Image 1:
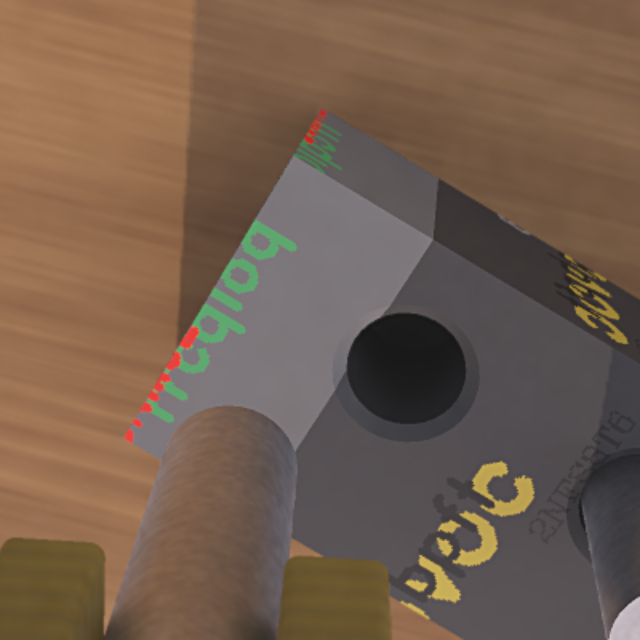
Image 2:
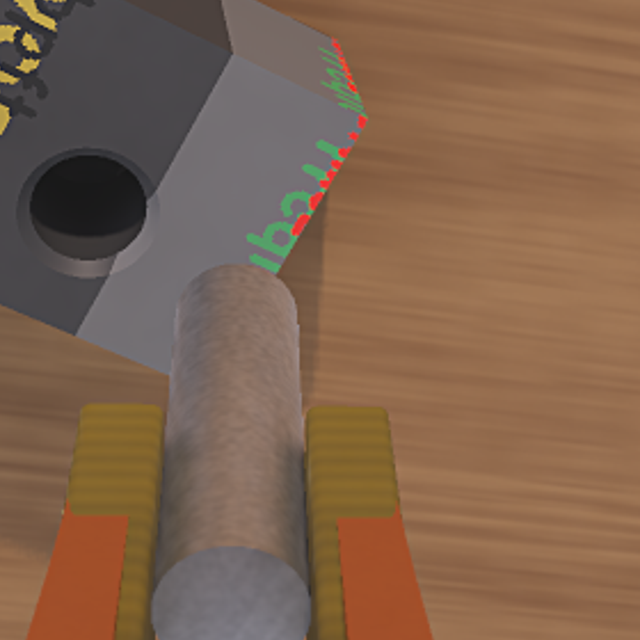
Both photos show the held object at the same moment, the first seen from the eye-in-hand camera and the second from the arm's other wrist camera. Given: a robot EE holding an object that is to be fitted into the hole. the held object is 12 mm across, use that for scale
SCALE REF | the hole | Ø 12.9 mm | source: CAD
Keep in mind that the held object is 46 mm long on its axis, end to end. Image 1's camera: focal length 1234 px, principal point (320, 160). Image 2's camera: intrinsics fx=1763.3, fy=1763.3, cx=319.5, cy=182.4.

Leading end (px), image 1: (230, 468)
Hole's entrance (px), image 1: (405, 374)
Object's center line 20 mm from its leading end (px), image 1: (203, 598)
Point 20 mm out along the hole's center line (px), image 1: (395, 461)
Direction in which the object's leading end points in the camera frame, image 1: [0.03, -0.23, 0.97]
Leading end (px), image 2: (236, 317)
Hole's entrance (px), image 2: (88, 213)
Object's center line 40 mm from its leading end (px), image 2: (232, 562)
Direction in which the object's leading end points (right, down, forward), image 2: [-0.04, -0.41, 0.91]
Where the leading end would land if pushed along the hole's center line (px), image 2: (219, 212)
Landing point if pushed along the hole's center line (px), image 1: (272, 359)
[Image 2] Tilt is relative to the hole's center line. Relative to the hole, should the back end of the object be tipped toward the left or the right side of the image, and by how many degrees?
Toward the right side, 5 degrees
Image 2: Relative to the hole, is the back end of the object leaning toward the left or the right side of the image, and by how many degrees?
Toward the left side, 5 degrees
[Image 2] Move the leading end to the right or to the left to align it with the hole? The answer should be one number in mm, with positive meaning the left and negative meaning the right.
14
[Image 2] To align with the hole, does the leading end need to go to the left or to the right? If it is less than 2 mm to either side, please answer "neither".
Left
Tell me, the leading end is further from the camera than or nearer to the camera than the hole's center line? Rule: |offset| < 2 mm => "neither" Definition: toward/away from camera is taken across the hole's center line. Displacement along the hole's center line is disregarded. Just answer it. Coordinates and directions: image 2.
neither
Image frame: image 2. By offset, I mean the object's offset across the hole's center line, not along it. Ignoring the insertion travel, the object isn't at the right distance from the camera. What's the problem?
It's too far from the camera.
